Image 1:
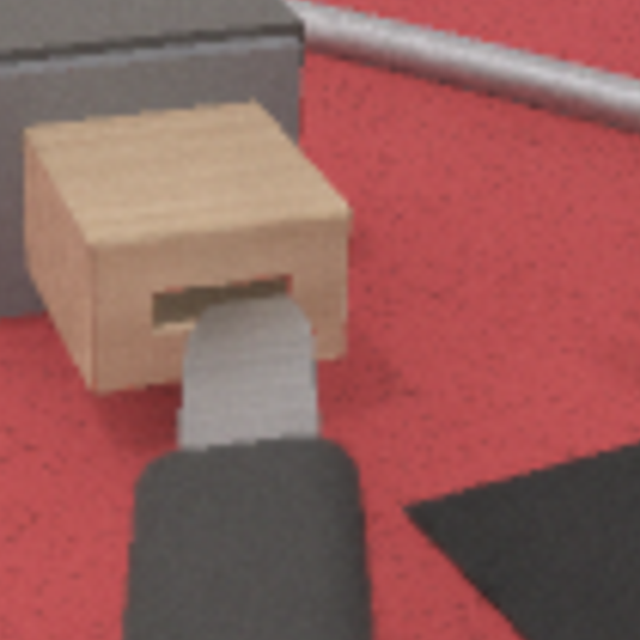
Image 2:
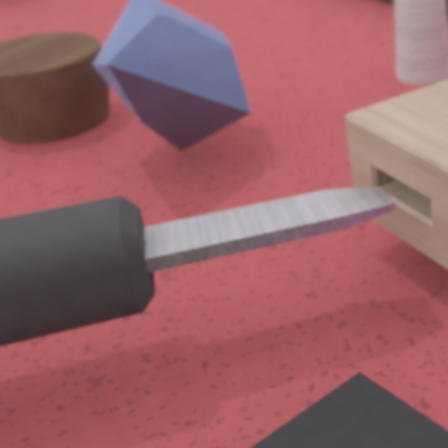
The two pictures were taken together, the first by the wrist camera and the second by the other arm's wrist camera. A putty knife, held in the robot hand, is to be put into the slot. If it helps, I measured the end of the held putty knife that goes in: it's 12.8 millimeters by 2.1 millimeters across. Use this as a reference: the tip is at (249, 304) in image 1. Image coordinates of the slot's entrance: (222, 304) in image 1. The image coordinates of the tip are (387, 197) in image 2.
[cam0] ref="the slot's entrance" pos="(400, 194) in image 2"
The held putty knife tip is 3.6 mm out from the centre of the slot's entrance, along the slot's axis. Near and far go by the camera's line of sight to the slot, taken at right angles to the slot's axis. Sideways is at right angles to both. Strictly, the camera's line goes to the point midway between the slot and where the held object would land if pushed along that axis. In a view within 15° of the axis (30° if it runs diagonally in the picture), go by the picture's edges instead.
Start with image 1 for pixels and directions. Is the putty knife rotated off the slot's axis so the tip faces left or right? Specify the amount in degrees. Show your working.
Tip at (249, 304)
50 mm back along its center line: (249, 596)
If it were straight, that would be at (444, 583)
The difference has a component of 166.6 px left
At about 12.2 px/mm, that's 166.6 / 12.2 = 13.7 mm
Its tail end leans asin(13.7 / 50) = 16° that way, so its tip points right
Final answer: Right, 16 degrees
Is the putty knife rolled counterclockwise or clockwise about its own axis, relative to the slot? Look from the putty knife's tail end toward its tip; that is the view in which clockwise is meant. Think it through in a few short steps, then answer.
Across its tip, its midline runs from (209, 309) to (290, 299)
Matched to the slot, that would run from (208, 303) to (291, 305)
So it's rolled about 10° counterclockwise
Final answer: Counterclockwise
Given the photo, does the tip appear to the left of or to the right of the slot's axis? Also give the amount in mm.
Right, 2.3 mm
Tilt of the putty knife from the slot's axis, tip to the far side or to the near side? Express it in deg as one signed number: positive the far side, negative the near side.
10
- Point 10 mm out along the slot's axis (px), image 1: (253, 349)
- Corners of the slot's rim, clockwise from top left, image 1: (157, 297), (287, 279), (286, 310), (157, 328)
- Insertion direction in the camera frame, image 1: [-0.32, -0.50, 0.80]
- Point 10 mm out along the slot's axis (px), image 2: (347, 217)
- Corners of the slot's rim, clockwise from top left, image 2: (372, 168), (428, 201), (429, 222), (375, 188)
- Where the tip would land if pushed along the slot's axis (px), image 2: (406, 189)
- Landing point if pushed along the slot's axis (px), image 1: (238, 288)
